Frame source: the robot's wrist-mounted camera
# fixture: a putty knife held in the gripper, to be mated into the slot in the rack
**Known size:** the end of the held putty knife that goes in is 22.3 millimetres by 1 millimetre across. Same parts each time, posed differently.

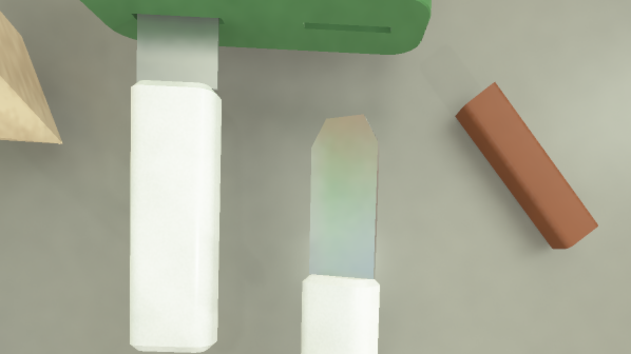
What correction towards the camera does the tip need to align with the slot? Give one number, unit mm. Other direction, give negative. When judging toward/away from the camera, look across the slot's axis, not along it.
+1.9
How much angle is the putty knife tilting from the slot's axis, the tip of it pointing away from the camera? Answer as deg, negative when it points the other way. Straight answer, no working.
-1.7
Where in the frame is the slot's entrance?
(347, 27)

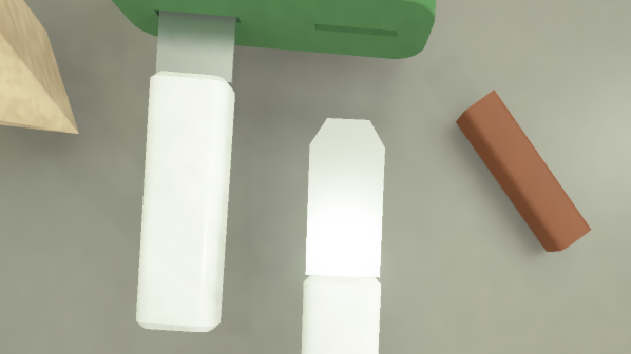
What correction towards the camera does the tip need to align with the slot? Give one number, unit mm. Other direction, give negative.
-2.3
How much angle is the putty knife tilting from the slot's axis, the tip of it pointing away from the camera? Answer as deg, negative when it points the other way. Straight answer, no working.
-2.3
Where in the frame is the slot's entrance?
(356, 30)

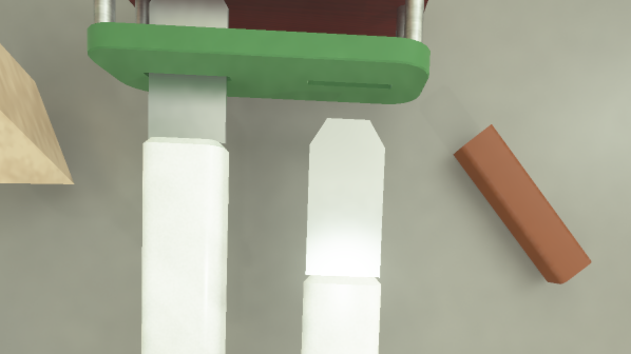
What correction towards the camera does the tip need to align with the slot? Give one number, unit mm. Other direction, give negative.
0.0
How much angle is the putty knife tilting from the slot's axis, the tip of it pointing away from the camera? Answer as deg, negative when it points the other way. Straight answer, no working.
0.0
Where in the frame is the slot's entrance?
(349, 84)

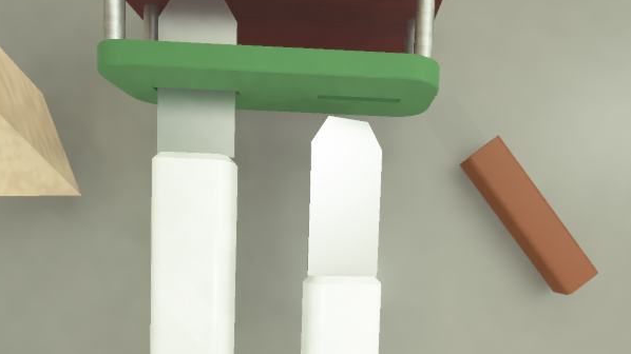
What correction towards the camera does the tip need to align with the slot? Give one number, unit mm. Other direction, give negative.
+0.3
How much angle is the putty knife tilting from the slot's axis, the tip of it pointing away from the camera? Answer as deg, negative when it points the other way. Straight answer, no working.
0.0
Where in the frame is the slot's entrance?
(358, 98)

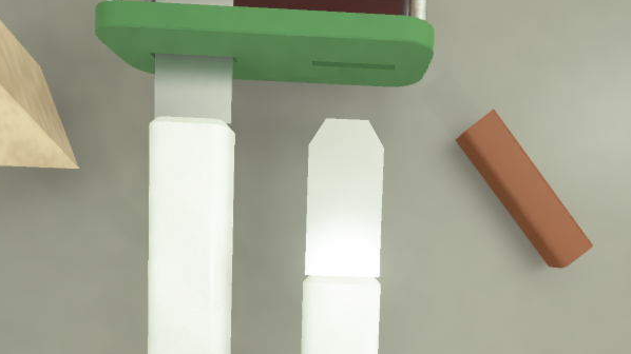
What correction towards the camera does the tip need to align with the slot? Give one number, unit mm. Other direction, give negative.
-1.2
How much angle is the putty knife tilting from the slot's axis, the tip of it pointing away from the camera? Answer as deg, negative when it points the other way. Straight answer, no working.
+0.1
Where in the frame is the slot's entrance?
(354, 65)
